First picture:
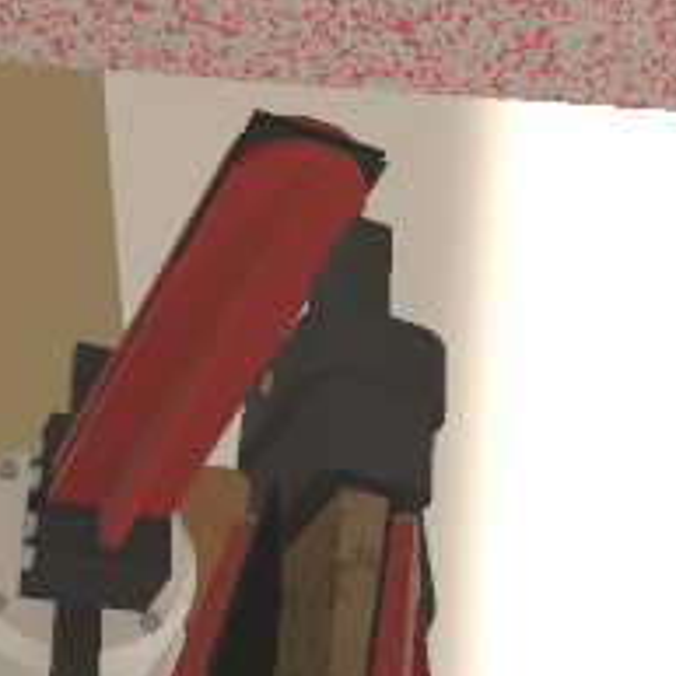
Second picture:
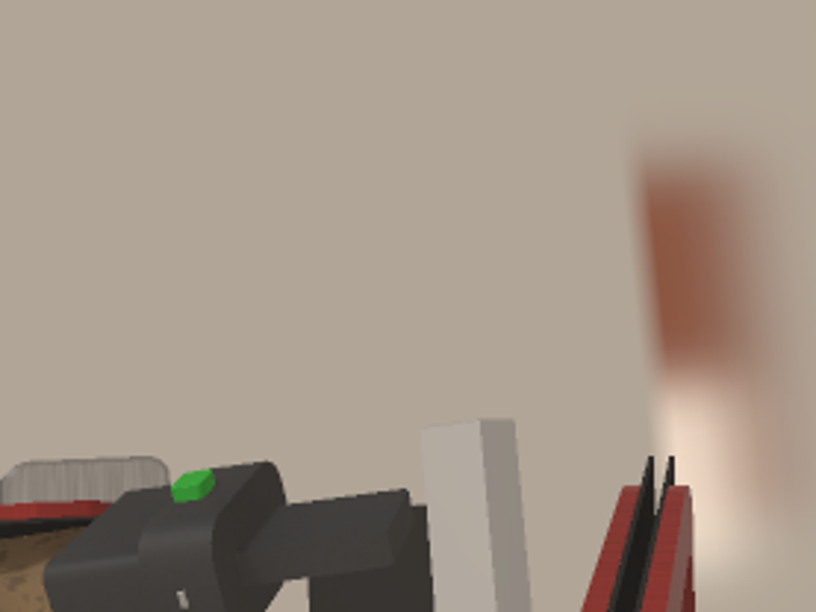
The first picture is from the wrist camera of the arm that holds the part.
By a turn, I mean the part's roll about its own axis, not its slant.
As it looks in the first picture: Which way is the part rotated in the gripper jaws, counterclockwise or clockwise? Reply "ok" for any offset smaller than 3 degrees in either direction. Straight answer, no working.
Clockwise
